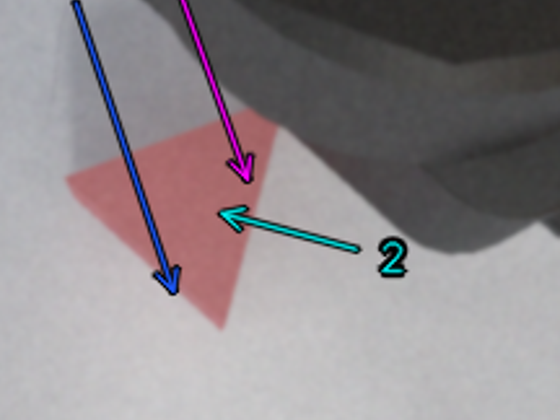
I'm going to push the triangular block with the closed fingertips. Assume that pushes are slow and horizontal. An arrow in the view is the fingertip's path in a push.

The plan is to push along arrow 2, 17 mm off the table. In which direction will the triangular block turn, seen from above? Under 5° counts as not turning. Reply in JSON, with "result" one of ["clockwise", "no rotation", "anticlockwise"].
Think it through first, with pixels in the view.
The push goes from (357, 249) to (222, 213).
In the view, it goes mostly left.
The center of mass is at (191, 207).
The push's line passes through the center of mass.
Pushing left, through the center of mass, slides it with almost no turn.
Answer: {"result": "no rotation"}
